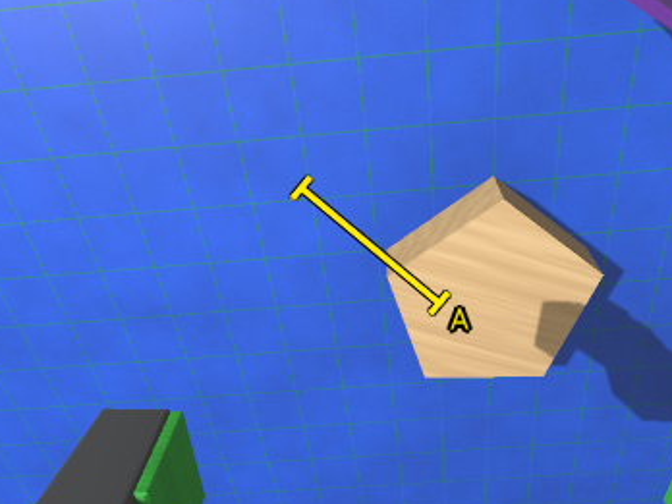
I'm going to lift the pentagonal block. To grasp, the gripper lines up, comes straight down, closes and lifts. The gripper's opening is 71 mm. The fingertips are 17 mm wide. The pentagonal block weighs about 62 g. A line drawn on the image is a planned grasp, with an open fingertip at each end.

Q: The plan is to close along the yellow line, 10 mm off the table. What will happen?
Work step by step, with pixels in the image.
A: Open fingertips: (301, 187) and (439, 303)
Way in: a finger hits the pentagonal block at (459, 309).
Answer: A finger hits the pentagonal block on the way in.
